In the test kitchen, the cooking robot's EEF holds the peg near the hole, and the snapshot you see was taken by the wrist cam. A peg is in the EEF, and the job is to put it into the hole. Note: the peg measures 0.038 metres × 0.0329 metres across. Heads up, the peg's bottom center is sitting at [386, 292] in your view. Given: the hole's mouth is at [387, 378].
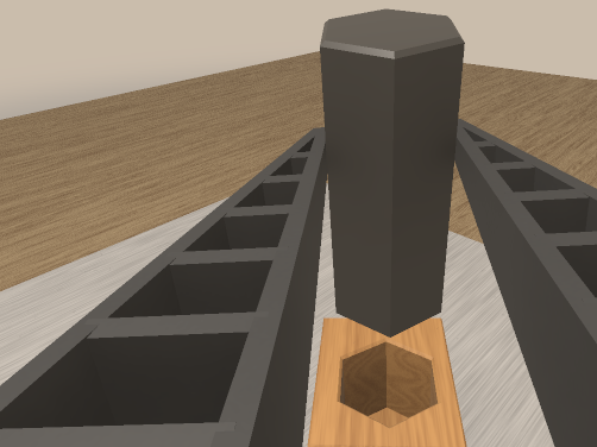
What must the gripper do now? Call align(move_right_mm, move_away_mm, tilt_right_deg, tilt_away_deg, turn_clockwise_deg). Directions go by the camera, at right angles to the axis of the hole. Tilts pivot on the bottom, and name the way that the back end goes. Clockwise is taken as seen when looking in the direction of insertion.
align(0.0, 0.1, -1, 9, 1)
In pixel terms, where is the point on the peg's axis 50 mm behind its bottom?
[388, 164]
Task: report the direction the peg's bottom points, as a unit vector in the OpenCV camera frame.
[0.04, 0.87, 0.50]
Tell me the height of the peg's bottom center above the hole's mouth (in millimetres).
36.9 mm
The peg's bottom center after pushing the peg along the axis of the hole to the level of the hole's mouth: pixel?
[387, 378]
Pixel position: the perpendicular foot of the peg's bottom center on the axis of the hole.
[386, 292]
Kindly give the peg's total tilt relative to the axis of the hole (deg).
9 degrees
